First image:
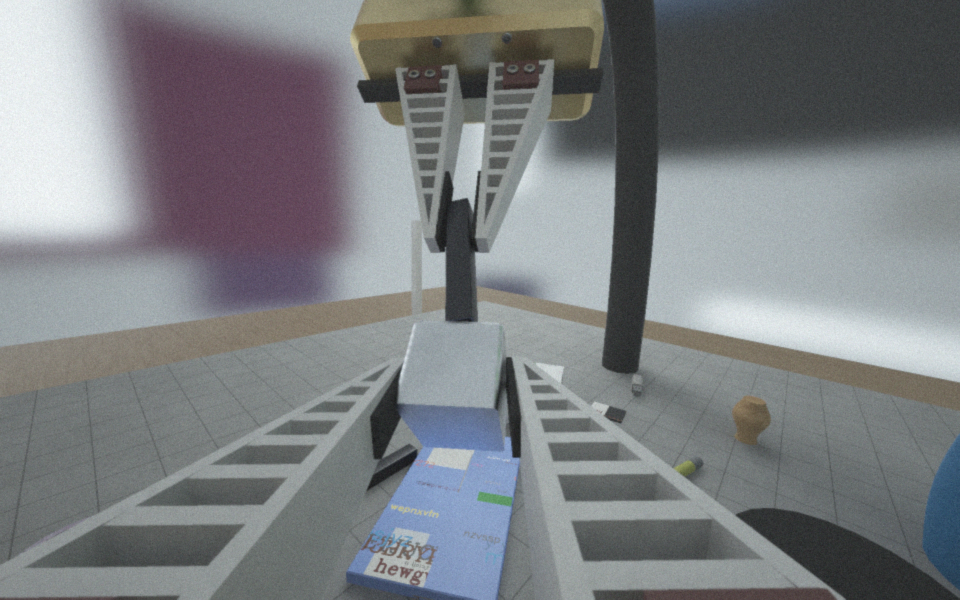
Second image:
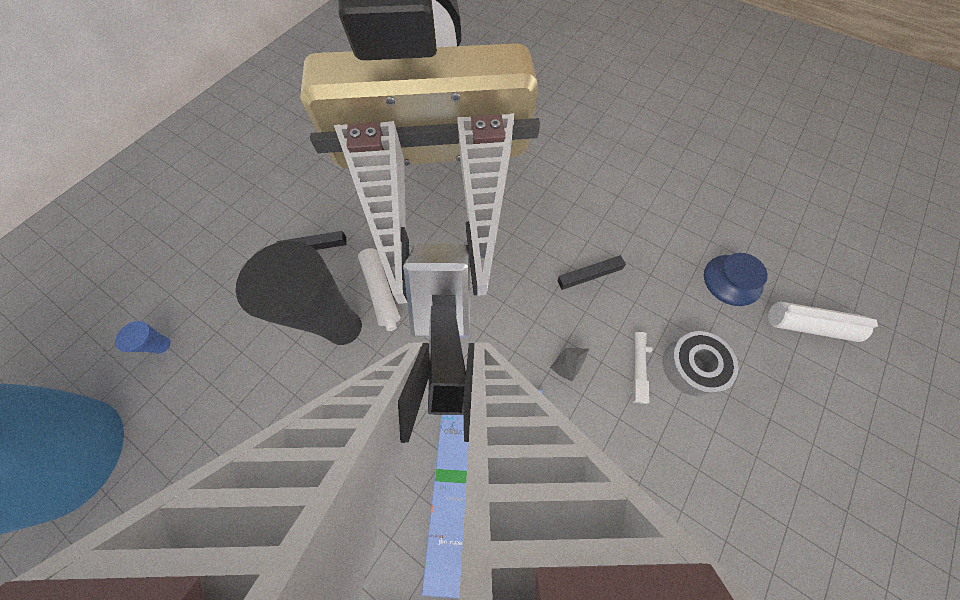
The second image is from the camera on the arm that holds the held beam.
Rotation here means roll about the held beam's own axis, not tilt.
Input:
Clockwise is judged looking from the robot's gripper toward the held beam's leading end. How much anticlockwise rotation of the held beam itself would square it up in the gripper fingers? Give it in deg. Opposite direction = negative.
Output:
+8
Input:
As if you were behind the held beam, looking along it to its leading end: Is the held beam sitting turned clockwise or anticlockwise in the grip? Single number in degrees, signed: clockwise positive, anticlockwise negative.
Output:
+8
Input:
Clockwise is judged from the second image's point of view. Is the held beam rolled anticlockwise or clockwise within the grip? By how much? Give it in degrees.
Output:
8° clockwise
